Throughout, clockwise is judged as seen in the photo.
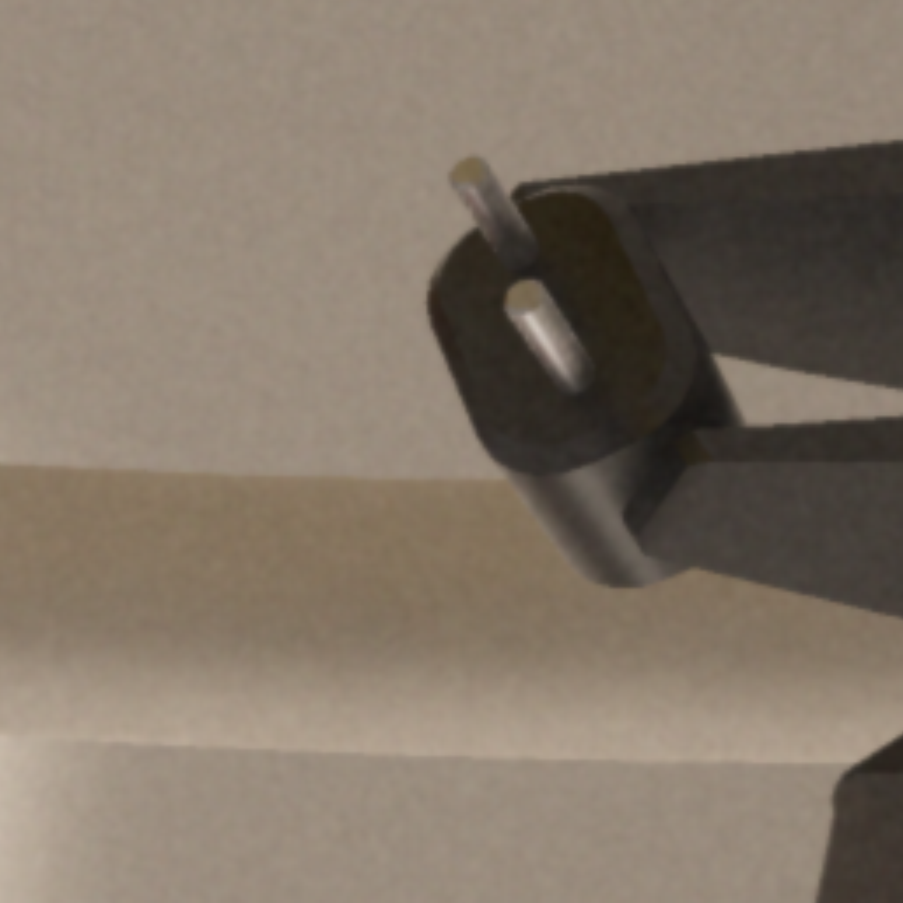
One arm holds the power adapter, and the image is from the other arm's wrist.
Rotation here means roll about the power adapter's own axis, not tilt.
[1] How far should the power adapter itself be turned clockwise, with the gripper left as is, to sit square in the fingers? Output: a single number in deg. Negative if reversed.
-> -7
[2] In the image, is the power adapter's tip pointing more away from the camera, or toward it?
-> toward
